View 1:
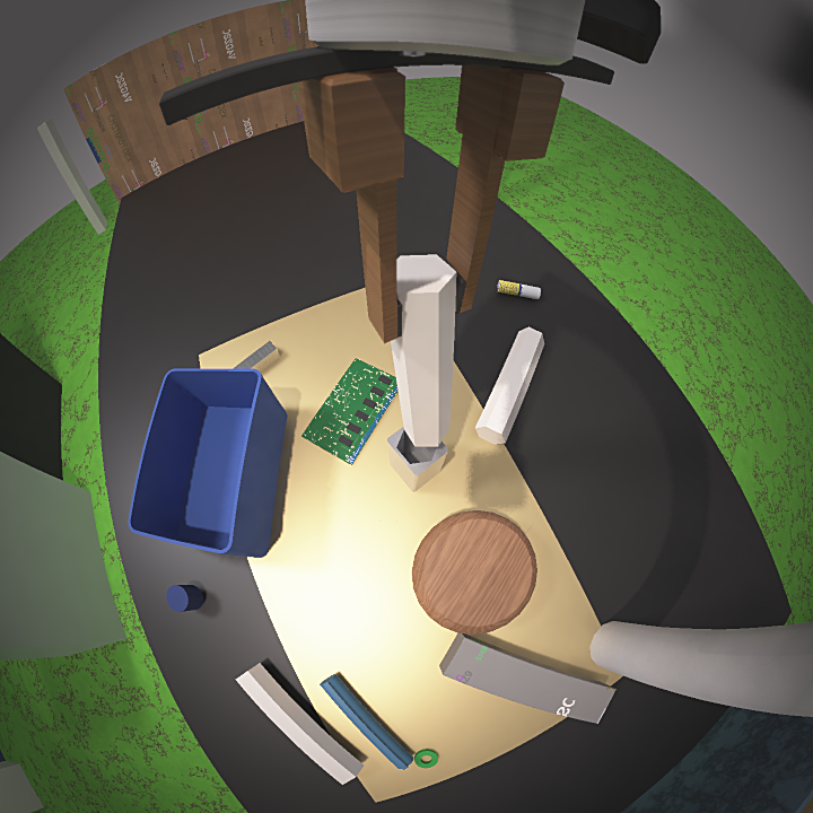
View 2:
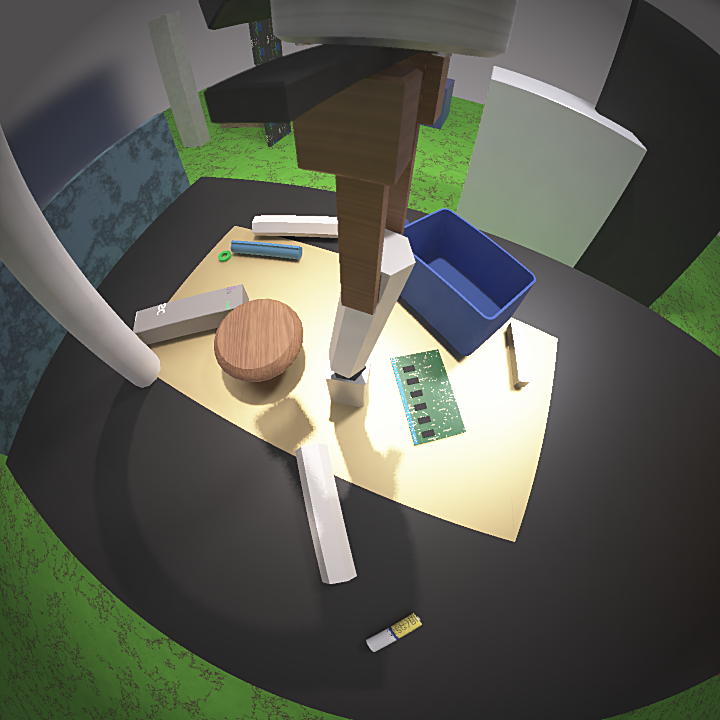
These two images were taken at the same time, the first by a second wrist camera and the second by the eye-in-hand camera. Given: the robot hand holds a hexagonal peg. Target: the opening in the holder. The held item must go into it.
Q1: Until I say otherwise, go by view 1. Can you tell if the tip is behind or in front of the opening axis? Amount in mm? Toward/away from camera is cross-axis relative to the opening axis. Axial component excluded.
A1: Behind, 4.4 mm
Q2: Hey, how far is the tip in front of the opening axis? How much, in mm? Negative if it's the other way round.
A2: -4.4
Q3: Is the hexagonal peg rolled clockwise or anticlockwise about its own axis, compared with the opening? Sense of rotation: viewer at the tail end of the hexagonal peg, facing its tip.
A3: Clockwise
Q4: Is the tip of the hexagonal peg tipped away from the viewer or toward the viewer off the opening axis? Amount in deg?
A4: Toward, 7 deg
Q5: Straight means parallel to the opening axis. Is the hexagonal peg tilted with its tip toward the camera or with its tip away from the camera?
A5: It's tilted 7° with its tip toward the camera.
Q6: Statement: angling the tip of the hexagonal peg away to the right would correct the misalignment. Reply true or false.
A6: false
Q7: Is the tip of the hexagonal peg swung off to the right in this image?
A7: Yes.
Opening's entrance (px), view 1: (417, 444)
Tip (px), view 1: (426, 428)
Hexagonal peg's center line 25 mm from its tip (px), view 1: (425, 408)
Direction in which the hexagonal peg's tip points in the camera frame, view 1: [0.07, 0.55, 0.83]
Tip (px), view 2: (346, 360)
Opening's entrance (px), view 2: (348, 365)
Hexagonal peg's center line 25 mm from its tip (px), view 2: (350, 345)
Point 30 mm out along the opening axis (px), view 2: (348, 347)
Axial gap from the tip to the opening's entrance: 21.5 mm
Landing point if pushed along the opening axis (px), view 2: (346, 371)
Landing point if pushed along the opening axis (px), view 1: (424, 440)
